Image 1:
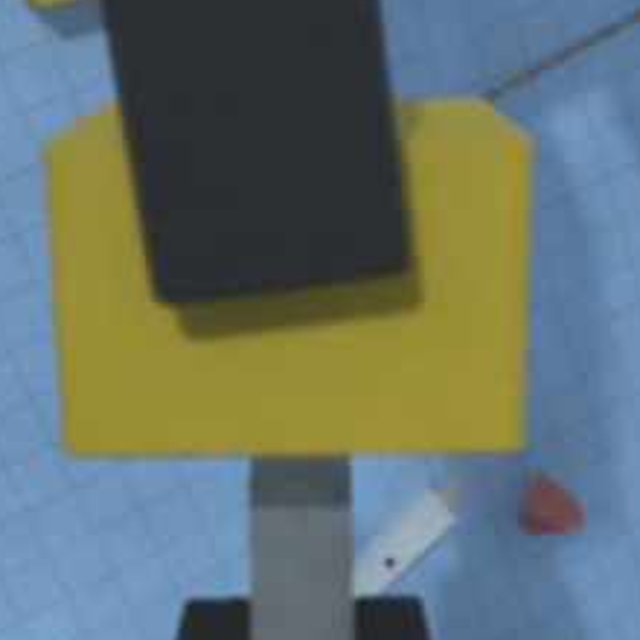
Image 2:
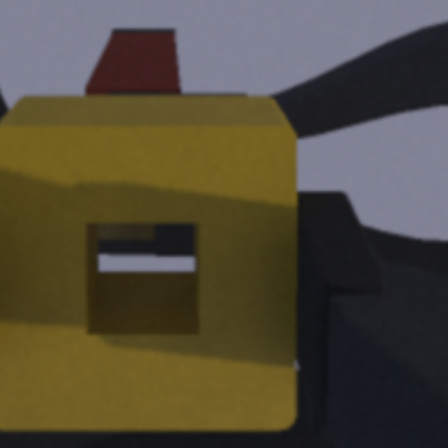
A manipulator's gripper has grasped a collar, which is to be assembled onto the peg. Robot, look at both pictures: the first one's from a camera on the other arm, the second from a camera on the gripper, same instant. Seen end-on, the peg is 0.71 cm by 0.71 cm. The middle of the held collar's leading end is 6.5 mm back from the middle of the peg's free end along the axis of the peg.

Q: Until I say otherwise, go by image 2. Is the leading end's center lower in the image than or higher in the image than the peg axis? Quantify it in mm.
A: Lower, 0.2 mm
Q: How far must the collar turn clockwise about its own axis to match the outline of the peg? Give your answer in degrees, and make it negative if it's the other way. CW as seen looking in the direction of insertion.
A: 0
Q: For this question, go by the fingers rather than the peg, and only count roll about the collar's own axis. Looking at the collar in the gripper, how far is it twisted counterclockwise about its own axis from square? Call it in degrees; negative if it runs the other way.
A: 0
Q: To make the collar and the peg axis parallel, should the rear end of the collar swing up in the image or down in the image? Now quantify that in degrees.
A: 0 degrees
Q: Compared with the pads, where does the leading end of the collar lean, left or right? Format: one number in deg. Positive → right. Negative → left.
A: 0
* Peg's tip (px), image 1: (300, 465)
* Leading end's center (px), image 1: (296, 388)
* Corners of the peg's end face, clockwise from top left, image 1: (252, 448), (349, 447), (352, 482), (247, 484)
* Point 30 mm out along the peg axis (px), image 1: (294, 30)
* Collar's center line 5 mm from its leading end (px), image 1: (295, 317)
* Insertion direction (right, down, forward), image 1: [0.01, 0.96, 0.27]
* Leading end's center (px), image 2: (146, 224)
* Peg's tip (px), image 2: (122, 207)
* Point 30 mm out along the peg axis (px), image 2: (108, 297)
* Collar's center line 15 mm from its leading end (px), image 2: (143, 268)
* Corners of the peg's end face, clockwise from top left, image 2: (89, 174), (154, 174), (154, 238), (89, 239)
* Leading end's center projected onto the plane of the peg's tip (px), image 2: (147, 208)
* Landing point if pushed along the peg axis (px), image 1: (297, 479)
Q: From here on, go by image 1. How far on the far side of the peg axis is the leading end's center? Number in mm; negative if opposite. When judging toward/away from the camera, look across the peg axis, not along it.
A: -2.8
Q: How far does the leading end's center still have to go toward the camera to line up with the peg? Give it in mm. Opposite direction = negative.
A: -2.8
